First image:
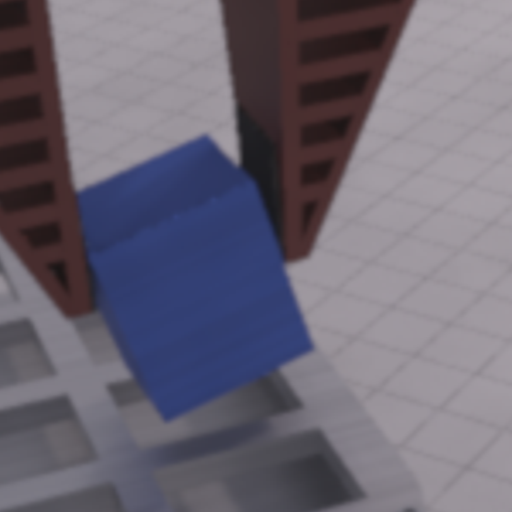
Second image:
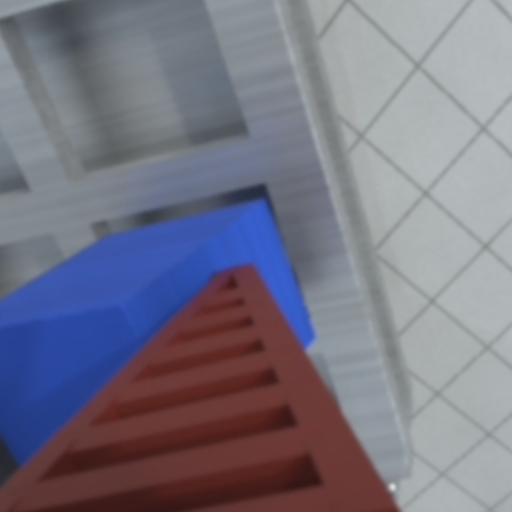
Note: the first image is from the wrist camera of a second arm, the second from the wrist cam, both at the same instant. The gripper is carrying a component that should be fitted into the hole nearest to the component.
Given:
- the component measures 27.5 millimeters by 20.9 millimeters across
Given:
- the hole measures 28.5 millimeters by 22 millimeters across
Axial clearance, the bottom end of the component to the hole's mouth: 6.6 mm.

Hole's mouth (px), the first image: [204, 396]
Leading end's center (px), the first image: [219, 358]
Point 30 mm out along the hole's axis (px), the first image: [181, 236]
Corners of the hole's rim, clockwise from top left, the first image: [104, 384], [263, 346], [306, 407], [139, 450]
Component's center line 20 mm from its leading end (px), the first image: [178, 259]
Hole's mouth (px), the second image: [202, 272]
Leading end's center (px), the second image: [211, 285]
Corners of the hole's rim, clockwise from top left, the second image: [89, 223], [265, 182], [310, 317], [148, 349]
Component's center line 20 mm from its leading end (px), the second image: [134, 350]
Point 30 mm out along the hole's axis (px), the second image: [130, 366]
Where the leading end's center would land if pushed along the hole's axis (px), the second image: [223, 268]
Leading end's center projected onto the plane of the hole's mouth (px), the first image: [223, 391]
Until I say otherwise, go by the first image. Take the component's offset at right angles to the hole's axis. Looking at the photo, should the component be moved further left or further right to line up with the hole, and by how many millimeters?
Further left, 3 mm
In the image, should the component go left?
Yes
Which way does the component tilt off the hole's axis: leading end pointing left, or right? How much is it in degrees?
13° right
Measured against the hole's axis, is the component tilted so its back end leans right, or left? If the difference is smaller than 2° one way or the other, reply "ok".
Left
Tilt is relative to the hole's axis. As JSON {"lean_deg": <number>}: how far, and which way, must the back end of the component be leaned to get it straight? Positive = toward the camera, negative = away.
{"lean_deg": -2}
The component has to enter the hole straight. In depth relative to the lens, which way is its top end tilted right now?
Toward the lens
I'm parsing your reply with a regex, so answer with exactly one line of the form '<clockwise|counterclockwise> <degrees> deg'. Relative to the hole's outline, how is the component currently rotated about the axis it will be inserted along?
counterclockwise 3 deg
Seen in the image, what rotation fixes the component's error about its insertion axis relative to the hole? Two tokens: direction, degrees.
clockwise 3
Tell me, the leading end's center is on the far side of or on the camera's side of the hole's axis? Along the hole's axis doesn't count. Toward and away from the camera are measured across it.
Far side
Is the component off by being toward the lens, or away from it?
Away from the lens, 1 mm.
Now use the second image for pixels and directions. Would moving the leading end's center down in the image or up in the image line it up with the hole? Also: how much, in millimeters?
1 mm down
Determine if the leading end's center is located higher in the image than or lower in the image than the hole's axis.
Higher
